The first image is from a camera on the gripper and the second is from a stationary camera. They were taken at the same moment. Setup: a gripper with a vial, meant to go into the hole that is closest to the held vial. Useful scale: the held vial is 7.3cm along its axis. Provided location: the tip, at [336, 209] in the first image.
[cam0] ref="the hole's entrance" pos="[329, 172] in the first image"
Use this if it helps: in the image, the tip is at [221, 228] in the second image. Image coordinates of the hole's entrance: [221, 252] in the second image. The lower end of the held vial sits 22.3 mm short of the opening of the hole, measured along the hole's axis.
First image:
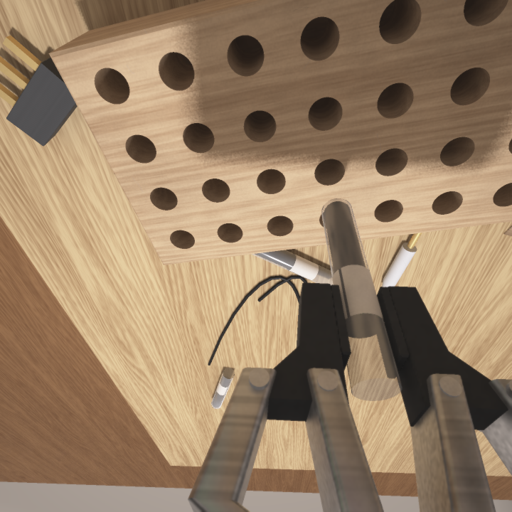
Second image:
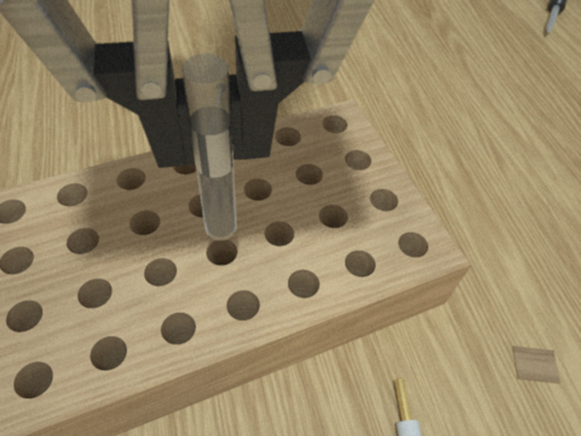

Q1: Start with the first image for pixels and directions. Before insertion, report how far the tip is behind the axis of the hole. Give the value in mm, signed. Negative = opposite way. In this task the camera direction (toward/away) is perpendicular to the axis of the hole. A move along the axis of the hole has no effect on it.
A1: 3.4
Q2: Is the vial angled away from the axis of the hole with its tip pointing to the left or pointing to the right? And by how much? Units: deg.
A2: 0.0 degrees
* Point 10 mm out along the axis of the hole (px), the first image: [332, 185]
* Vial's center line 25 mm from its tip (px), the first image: [345, 253]
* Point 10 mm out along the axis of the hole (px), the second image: [220, 238]
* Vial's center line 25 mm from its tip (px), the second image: [216, 186]
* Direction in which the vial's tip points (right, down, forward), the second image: [-0.06, 0.58, 0.81]
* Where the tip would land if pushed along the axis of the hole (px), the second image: [224, 258]
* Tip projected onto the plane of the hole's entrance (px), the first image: [329, 179]
